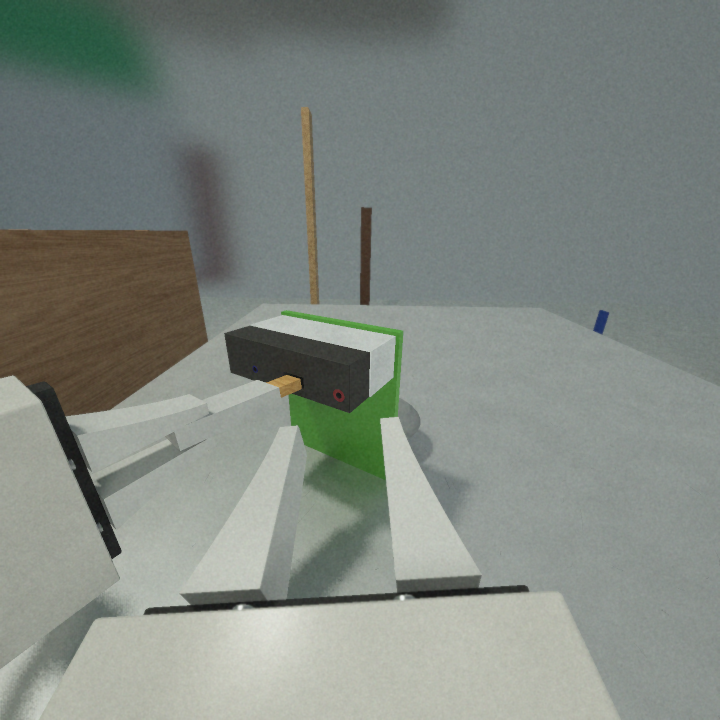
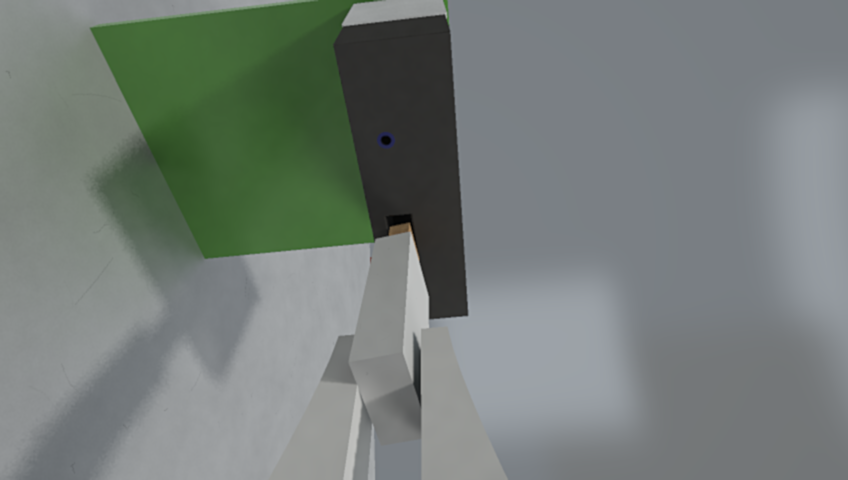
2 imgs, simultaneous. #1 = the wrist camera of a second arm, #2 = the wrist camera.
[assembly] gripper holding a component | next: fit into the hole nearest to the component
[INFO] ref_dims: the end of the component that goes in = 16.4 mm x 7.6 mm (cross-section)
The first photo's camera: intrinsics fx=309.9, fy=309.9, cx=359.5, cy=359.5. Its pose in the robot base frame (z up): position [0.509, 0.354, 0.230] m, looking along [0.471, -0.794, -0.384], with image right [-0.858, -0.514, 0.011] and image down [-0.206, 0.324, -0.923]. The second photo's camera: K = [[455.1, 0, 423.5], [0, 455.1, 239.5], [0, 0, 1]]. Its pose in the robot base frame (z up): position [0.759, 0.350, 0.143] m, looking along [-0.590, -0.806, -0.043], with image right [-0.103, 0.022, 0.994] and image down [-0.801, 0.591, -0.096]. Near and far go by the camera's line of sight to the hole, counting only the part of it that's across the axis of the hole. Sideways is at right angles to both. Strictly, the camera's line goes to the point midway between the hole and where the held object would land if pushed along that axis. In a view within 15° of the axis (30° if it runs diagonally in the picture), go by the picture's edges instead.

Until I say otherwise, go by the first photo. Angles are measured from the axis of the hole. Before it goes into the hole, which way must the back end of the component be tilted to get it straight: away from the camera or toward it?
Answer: The back end must be tilted 9° toward the camera.

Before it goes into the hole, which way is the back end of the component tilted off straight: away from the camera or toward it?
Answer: The back end is tilted 9° away from the camera.

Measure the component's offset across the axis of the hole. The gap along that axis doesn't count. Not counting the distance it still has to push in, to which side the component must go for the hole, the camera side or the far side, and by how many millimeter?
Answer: To the far side, 2.7 mm.

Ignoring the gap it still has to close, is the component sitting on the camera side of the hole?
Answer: Yes

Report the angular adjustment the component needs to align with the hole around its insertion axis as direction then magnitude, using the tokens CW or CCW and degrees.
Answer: CW 7

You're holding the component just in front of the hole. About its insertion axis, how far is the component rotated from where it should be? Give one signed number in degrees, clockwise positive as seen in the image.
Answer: -7°

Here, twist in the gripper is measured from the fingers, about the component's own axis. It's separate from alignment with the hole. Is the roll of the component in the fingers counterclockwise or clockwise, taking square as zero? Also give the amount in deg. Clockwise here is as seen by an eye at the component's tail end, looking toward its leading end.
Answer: counterclockwise, 7°

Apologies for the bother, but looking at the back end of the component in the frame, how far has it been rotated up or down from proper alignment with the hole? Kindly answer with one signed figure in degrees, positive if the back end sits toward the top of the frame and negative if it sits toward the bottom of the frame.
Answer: +6°

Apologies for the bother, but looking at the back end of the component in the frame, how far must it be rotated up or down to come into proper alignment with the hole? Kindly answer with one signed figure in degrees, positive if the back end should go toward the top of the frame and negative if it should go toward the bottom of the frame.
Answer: -6°

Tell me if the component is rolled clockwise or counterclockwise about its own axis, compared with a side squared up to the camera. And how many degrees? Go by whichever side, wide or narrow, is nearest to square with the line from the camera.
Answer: clockwise, 24°
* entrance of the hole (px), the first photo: (293, 381)
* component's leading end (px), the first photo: (294, 381)
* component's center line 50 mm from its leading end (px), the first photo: (228, 408)
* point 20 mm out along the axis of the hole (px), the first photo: (273, 392)
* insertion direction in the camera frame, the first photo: [0.51, -0.32, 0.79]
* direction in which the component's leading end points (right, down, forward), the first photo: [0.67, -0.28, 0.69]
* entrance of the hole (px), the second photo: (401, 235)
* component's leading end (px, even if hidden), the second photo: (405, 242)
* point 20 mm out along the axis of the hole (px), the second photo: (400, 267)
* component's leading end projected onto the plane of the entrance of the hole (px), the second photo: (405, 240)
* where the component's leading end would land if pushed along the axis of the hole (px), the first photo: (295, 380)

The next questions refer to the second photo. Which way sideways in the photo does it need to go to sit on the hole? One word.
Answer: left

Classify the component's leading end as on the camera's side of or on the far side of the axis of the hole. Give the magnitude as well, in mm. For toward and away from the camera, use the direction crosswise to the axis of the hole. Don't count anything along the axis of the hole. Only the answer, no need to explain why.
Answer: far side, 2.4 mm

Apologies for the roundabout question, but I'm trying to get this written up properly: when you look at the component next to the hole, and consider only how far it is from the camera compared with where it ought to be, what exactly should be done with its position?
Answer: Move it closer to the camera
